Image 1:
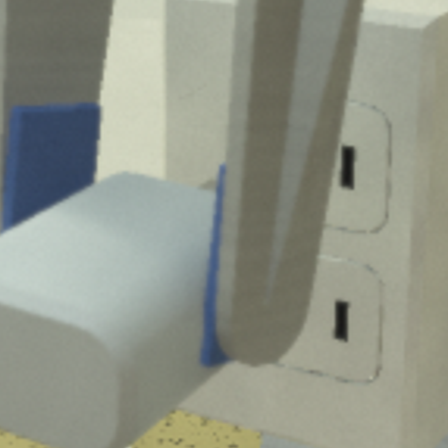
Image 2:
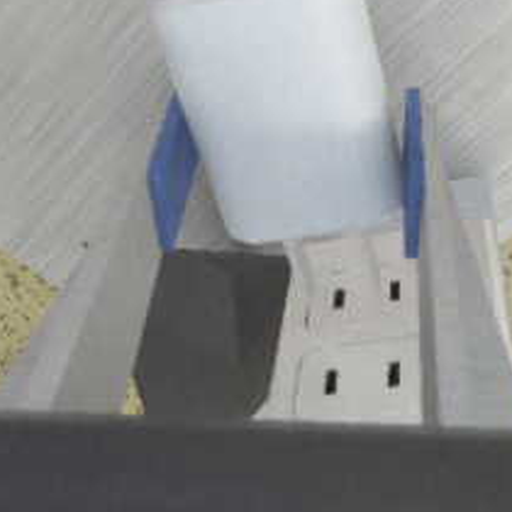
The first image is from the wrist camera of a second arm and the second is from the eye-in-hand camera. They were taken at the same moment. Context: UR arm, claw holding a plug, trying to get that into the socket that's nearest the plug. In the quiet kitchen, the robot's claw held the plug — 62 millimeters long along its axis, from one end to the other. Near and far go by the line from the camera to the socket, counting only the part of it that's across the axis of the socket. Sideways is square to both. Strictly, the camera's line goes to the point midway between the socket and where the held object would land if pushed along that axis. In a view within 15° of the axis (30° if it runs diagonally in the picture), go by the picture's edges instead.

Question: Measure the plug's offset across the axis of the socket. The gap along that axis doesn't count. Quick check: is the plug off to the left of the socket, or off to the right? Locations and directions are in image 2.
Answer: It's off to the right.

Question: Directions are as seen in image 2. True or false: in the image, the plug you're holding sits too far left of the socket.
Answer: False

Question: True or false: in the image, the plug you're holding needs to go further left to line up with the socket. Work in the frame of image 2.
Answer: True

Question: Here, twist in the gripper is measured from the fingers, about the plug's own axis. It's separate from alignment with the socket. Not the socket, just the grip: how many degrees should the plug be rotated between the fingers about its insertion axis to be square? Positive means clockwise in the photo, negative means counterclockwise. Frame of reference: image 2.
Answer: -5°

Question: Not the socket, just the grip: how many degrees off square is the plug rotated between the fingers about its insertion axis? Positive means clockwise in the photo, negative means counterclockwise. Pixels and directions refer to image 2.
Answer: 5°

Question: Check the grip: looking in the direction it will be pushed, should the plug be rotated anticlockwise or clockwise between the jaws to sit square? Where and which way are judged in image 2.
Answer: It should be rotated anticlockwise between the jaws.

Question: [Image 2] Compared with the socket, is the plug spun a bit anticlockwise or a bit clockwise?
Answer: clockwise

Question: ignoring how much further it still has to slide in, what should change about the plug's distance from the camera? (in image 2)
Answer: make it closer

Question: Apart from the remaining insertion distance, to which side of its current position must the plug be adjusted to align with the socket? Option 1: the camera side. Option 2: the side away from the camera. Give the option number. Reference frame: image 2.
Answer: 1
